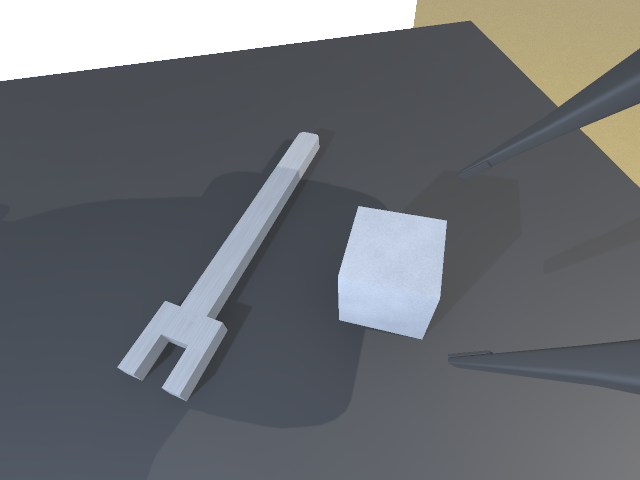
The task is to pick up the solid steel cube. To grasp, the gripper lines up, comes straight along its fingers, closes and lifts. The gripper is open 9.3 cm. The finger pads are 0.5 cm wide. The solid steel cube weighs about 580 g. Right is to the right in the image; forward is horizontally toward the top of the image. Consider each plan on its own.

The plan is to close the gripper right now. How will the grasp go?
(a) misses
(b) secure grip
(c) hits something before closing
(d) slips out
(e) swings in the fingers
a

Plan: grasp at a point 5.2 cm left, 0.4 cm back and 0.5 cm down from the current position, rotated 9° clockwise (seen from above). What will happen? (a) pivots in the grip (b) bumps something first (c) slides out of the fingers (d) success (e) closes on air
c

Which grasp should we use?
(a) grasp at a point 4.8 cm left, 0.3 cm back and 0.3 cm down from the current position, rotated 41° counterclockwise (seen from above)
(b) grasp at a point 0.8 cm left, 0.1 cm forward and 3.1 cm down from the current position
(b)

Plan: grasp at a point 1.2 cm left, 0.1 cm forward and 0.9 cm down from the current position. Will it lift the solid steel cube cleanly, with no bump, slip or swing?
Yes

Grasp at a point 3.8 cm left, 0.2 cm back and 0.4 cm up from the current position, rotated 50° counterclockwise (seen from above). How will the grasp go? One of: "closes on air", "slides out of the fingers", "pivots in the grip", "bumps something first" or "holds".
closes on air

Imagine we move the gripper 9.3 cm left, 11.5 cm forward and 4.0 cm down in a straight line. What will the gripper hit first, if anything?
The solid steel cube
